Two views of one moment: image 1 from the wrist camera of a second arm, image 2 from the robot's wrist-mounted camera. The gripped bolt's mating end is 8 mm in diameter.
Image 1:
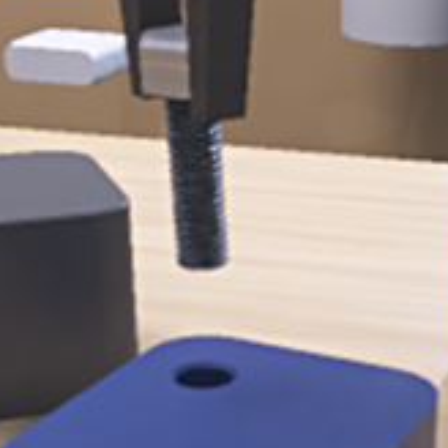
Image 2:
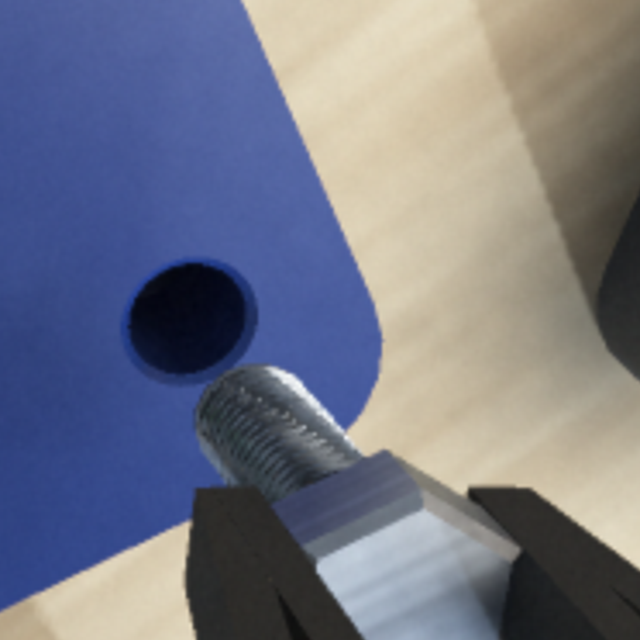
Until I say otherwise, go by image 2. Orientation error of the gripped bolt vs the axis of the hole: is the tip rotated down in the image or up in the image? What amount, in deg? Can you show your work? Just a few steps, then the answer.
Tip at (249, 415)
30 mm back along its center line: (389, 591)
If it were straight, that would be at (388, 609)
The difference has a component of 18.3 px up in the image
At about 15.87 px/mm, that's 18.3 / 15.87 = 1.2 mm
Its tail end leans asin(1.2 / 30) = 2° that way, so its tip points down in the image
Answer: Down, 2 degrees
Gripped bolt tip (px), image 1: (202, 263)
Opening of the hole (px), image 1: (204, 374)
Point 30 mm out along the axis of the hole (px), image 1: (197, 182)
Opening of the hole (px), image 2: (189, 322)
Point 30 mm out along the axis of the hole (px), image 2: (303, 481)
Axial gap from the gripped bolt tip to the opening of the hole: 17.9 mm
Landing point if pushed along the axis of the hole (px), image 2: (186, 326)
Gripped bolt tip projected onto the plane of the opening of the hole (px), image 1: (206, 374)
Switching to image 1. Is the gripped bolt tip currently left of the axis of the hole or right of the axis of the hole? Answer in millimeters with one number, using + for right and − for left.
0.4
